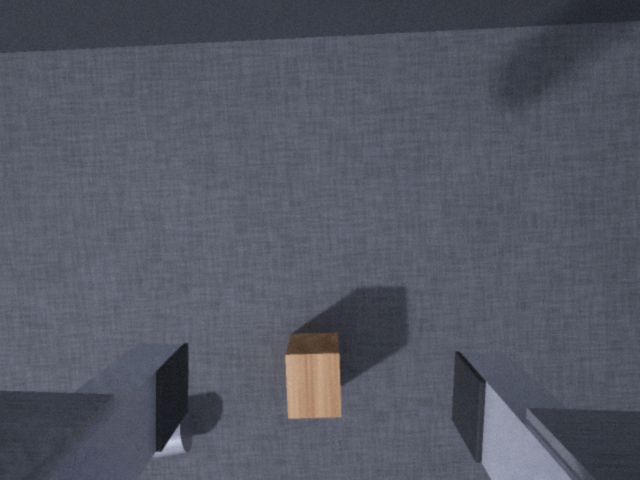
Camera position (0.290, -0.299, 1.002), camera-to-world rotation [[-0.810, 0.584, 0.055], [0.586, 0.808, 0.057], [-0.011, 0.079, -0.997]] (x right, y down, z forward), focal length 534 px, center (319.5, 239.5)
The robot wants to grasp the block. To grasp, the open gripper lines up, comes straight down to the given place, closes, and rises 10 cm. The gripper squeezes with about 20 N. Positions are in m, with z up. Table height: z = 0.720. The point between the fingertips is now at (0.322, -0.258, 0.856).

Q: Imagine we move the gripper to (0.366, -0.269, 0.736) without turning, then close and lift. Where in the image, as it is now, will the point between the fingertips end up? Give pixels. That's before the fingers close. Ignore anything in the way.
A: (239, 334)

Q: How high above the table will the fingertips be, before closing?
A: 0.016 m

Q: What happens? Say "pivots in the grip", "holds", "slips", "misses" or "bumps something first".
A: bumps something first

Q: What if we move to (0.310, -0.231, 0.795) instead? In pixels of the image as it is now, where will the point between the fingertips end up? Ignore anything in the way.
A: (386, 365)

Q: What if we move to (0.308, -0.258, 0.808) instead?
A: (351, 316)

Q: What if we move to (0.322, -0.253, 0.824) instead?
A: (331, 362)

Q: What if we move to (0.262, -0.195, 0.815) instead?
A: (561, 387)
